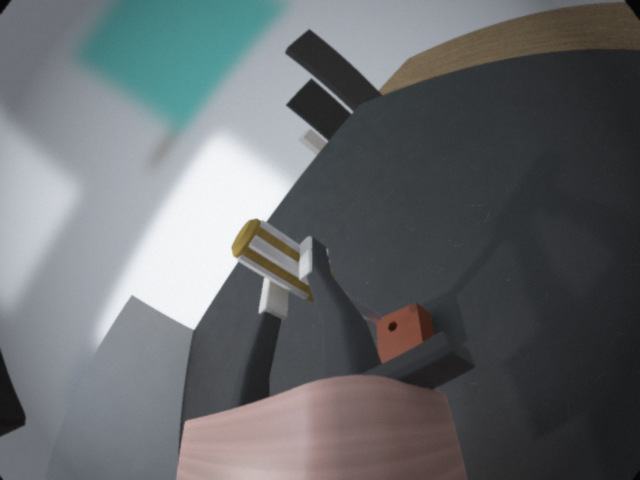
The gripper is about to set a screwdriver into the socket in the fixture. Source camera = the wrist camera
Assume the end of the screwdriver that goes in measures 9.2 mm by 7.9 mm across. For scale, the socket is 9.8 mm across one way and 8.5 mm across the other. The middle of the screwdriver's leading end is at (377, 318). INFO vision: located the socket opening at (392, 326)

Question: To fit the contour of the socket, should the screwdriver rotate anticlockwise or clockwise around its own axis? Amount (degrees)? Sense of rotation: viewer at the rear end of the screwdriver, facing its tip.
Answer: Can't tell exactly from this view: probably between 35.0° clockwise and 7.0° clockwise. A closer look or another angle would help.
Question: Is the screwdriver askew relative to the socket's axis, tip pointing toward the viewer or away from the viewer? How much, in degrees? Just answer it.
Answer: 0.0°
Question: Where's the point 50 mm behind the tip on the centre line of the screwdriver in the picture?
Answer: (330, 290)
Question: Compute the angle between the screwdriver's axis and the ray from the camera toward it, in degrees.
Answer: 43.6°
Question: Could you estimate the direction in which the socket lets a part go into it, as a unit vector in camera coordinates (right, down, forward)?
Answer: [0.74, 0.52, 0.43]
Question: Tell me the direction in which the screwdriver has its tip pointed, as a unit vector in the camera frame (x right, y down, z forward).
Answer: [0.74, 0.52, 0.43]
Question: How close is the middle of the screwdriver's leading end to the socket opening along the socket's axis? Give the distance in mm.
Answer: 20.8 mm
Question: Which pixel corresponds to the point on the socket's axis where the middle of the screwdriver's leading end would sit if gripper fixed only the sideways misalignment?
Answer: (377, 317)
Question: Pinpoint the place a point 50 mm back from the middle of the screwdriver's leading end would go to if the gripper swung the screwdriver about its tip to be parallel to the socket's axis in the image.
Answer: (330, 290)
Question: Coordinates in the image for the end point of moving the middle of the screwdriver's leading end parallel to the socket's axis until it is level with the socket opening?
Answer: (392, 327)
